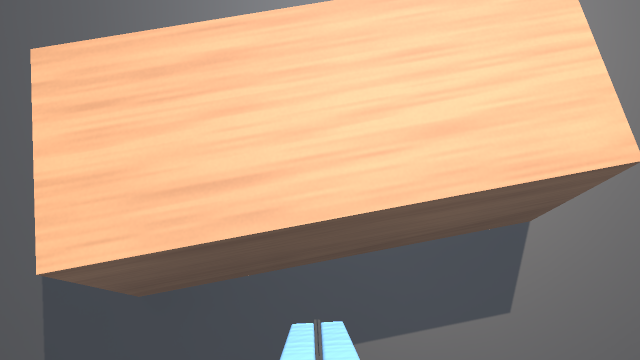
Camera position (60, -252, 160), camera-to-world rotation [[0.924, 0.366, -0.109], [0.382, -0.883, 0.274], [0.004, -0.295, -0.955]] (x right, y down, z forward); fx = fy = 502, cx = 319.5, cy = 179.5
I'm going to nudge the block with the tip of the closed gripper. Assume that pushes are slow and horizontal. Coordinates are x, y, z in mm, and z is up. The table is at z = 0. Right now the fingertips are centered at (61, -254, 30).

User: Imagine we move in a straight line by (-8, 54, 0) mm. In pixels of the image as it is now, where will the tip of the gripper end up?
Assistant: (365, 141)

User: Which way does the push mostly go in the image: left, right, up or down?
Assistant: up

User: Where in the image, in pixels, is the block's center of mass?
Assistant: (324, 150)

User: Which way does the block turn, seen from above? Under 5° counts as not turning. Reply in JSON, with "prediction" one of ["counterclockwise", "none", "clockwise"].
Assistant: {"prediction": "counterclockwise"}

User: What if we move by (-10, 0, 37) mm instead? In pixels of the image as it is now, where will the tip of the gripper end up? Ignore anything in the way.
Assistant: (265, 324)

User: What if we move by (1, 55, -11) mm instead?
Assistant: (391, 164)

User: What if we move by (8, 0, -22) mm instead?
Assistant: (344, 354)
